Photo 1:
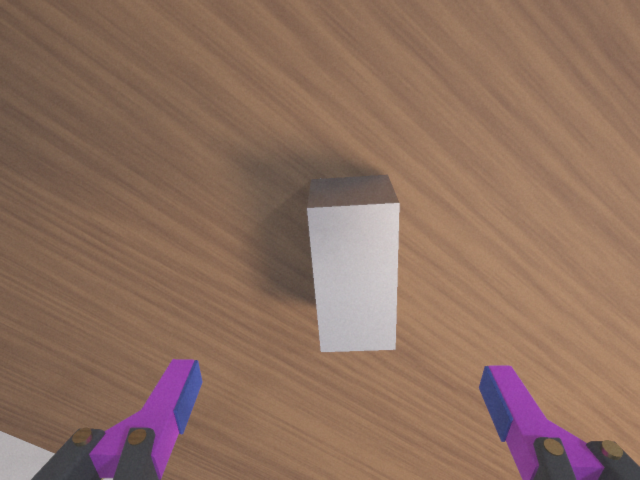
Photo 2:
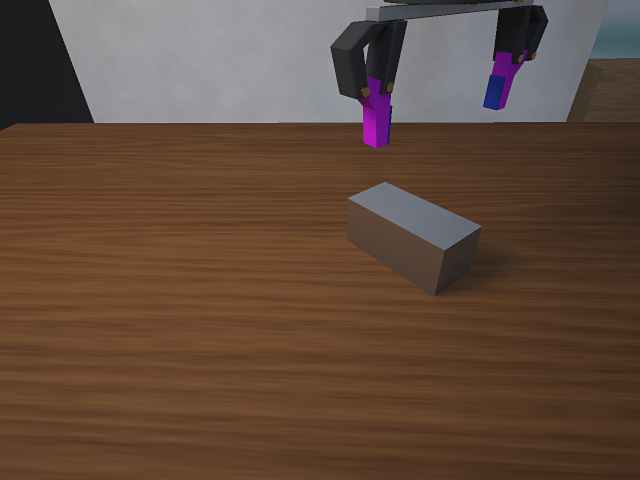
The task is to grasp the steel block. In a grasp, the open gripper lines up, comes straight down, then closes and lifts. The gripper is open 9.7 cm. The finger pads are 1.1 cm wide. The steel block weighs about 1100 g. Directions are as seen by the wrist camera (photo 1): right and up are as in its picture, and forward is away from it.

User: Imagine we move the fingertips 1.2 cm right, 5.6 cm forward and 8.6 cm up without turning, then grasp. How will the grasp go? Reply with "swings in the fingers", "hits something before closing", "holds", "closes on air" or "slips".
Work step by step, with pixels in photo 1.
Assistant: Open fingertips: (259, 158) and (456, 159)
Their height above the table: 1.1 cm
Way in: clear.
Between the pads: nothing. They close 0.6 cm to the side of it.
Answer: closes on air

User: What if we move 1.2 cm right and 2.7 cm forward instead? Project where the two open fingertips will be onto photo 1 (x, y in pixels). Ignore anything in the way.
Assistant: (248, 348) and (482, 353)

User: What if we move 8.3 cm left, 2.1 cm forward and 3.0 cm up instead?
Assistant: (11, 280) and (250, 283)

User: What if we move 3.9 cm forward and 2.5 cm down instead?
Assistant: (227, 396) and (443, 401)

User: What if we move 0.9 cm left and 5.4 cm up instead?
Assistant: (174, 216) and (454, 219)

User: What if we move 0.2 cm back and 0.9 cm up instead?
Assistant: (199, 345) and (483, 350)

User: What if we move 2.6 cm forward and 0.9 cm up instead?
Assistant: (220, 328) and (454, 332)

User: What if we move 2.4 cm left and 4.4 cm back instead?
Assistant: (41, 435) and (459, 445)

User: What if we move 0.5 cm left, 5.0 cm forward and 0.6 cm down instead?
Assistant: (223, 348) and (426, 351)
